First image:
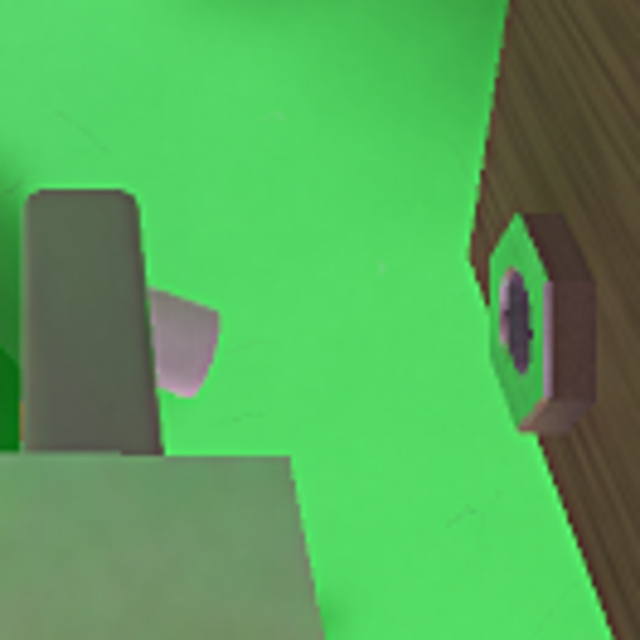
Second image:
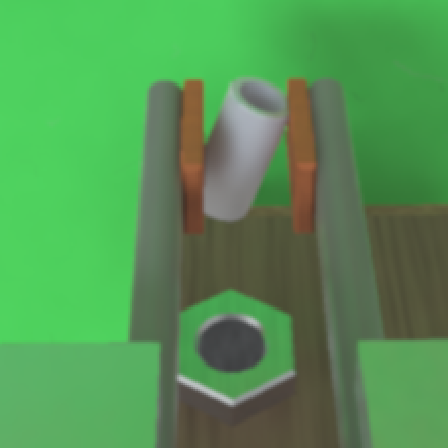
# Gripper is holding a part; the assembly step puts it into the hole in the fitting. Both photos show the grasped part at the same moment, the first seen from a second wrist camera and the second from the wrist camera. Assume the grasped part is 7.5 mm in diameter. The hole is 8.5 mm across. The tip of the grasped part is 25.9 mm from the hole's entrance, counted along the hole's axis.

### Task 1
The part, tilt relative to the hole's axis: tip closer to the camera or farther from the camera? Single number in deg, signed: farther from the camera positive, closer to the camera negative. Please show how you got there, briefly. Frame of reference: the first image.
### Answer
If it were straight, the part would be seen about 84° from end-on
It's seen about 74° from end-on
Its back end leans 84 - 74 = 10° closer to the camera, so its tip points farther from the camera
Answer: 10

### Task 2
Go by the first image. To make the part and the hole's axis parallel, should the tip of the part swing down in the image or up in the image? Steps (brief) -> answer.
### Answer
Tip at (201, 353)
10 mm back along its center line: (87, 312)
If it were straight, that would be at (78, 352)
The difference has a component of 39.8 px up in the image
At about 12.66 px/mm, that's 39.8 / 12.66 = 3.1 mm
Its back end leans asin(3.1 / 10) = 18° that way, so its tip points down in the image
Answer: up

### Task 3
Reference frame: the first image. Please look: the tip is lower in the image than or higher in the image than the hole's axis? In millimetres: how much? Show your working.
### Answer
Tip at (201, 353), hole at (514, 323)
Gap along the axis ≈ 25.9 mm
Pushed straight in, it lands at (519, 355)
Its miss has a component of 32.6 px down in the image
Scale that way ≈ 12.58 px/mm
Offset = 32.6 / 12.58 = 2.6 mm
Answer: lower, 2.6 mm

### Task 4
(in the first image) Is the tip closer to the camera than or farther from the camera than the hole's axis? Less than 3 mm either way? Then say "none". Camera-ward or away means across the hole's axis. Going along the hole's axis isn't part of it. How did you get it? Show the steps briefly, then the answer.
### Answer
The first image: tip at (201, 353), hole at (514, 323)
The second image: tip at (217, 197), hole at (231, 342)
Let g be the gap along the axis, d the offset away from the first image's camera, and s the offset downward in the first image
s ≈ 2.6 mm
In the first image it looks 24.6 mm out along the axis: 0.96 g + 0.28 d = 24.6
In the second image it looks -1.4 mm across the axis (right is positive): -0.65 d - 0.76 s = -1.4
Solving: g = 25.9 mm, d = -0.9 mm
Answer: none

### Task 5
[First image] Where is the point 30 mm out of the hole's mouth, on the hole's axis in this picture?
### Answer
(149, 320)

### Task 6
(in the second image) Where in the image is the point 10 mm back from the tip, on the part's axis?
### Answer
(248, 128)

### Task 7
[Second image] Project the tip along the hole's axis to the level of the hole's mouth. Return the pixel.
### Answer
(219, 357)

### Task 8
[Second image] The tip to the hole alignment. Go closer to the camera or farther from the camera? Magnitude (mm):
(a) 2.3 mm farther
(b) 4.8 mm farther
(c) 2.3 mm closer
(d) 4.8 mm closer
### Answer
a

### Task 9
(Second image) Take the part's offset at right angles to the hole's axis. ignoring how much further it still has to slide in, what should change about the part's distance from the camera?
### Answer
make it farther
